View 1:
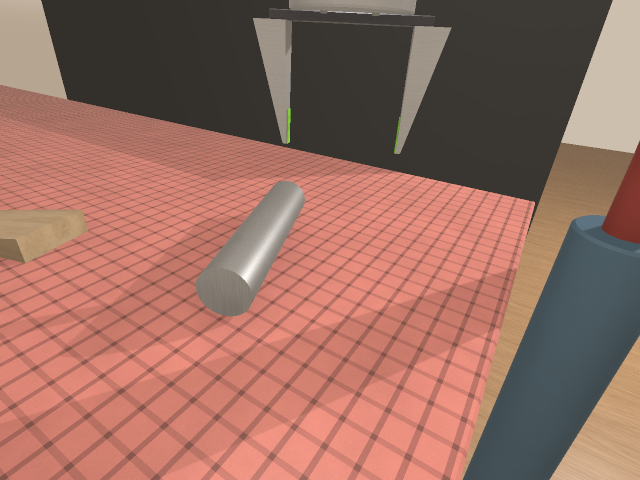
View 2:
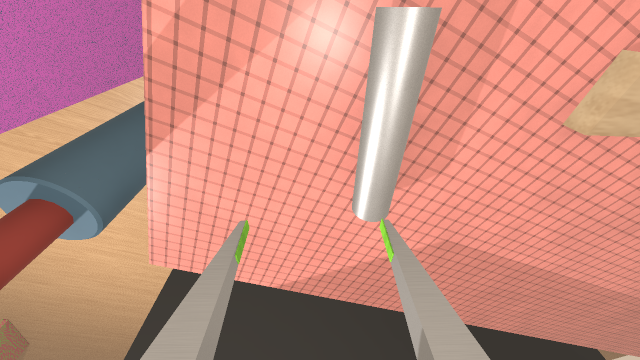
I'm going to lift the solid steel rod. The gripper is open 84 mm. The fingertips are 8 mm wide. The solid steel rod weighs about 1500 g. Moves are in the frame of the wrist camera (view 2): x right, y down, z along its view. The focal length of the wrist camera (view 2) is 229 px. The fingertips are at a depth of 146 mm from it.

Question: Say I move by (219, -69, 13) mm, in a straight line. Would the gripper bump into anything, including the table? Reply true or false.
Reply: false

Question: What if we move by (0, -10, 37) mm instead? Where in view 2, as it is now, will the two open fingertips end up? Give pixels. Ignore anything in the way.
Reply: (263, 201) and (368, 201)

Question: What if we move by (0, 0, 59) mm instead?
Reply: (269, 211) and (363, 210)

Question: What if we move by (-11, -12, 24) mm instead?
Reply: (243, 201) and (357, 201)

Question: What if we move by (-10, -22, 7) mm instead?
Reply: (236, 188) and (362, 188)

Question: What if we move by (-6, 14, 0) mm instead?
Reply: (238, 245) and (370, 244)

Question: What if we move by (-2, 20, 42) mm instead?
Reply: (262, 238) and (364, 237)

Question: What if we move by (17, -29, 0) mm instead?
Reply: (275, 177) and (406, 177)

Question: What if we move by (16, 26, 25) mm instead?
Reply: (280, 252) and (393, 251)
